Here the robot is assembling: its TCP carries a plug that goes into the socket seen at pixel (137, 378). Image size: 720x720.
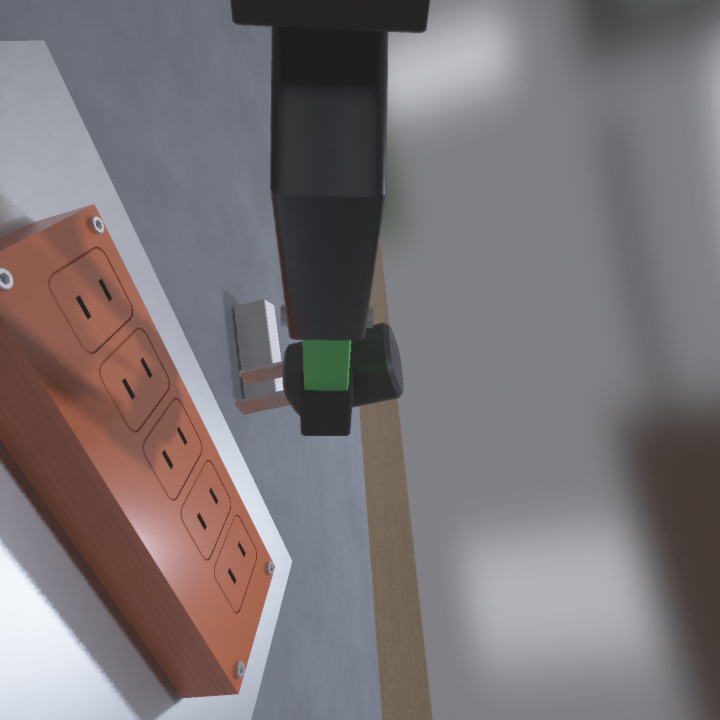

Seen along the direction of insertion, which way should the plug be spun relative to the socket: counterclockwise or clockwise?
It should be spun clockwise.
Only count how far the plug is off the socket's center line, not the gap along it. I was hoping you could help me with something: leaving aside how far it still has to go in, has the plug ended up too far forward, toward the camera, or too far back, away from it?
back
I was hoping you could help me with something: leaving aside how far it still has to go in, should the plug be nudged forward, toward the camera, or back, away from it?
forward
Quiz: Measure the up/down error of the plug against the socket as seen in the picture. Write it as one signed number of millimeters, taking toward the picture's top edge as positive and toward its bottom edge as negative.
-11 mm
